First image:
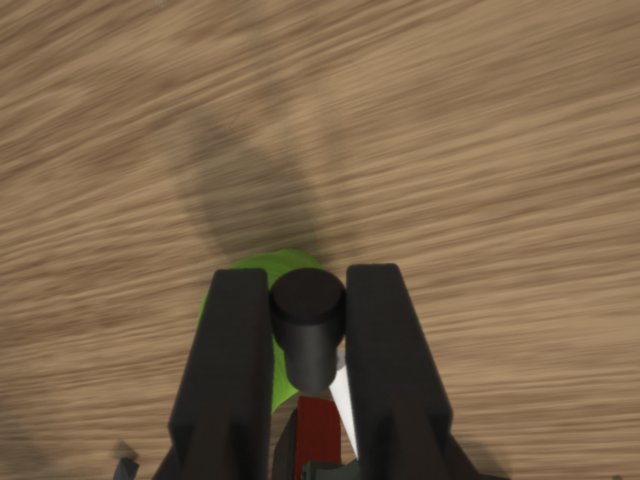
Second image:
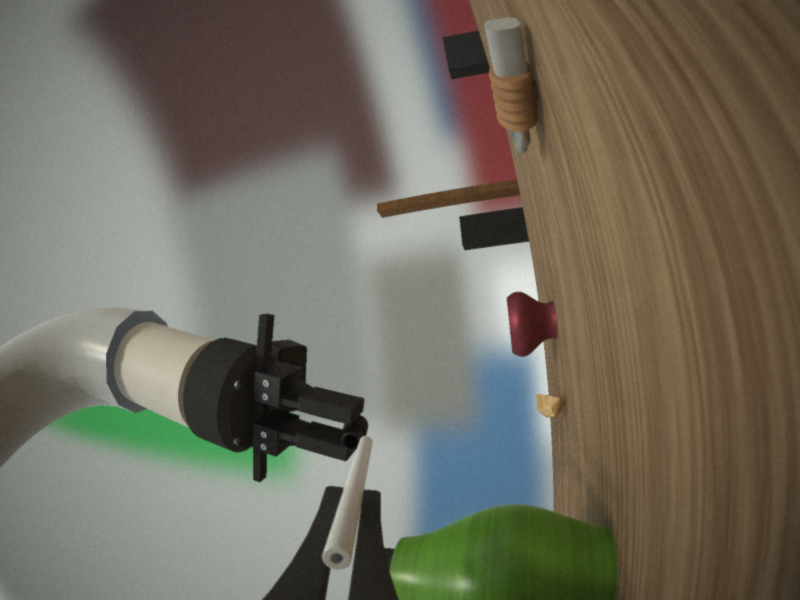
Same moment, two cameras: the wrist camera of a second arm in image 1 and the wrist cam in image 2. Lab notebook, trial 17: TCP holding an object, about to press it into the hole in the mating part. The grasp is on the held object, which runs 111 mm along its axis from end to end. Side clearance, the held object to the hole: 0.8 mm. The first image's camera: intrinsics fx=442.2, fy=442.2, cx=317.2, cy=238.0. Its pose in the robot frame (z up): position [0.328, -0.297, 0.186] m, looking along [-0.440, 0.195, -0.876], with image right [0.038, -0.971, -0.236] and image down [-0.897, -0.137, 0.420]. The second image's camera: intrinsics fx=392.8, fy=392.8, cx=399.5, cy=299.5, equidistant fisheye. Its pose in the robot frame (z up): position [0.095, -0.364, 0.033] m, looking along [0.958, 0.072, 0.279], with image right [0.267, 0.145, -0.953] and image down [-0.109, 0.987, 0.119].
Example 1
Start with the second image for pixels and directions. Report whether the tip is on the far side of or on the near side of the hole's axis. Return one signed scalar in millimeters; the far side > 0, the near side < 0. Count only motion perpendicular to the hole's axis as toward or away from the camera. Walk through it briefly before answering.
The second image: tip at [366, 442], hole at [351, 441]
The first image: tip at [333, 359], hole at [311, 371]
Let g be the gap along the axis, d the offset away from the second image's camera, and s the offset to the right in the second image
s ≈ 7.3 mm
In the second image it looks -2.1 mm out along the axis: 0.44 g + 0.9 d - 0.04 s = -2.1
In the first image it looks -2.2 mm out along the axis: 0.55 g + 0.1 d - 0.83 s = -2.2
Solving: g = 8.1 mm, d = -6.0 mm
Final answer: -6.0
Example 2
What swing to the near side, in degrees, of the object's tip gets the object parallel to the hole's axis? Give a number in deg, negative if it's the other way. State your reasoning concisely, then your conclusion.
Tip at [366, 442]
50 mm back along its center line: [358, 474]
If it were straight, that would be at [353, 497]
The difference has a component of 21.7 px to the near side
At about 2.22 px/mm, that's 21.7 / 2.22 = 9.8 mm
Its back end leans asin(9.8 / 50) = 11° that way, so its tip points to the far side
Final answer: +11
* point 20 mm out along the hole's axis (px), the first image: [314, 419]
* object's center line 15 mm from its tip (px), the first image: [345, 392]
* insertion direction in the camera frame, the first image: [-0.02, -0.76, -0.65]
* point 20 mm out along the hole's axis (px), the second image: [345, 459]
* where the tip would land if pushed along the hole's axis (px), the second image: [367, 435]
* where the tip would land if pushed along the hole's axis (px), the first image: [333, 337]
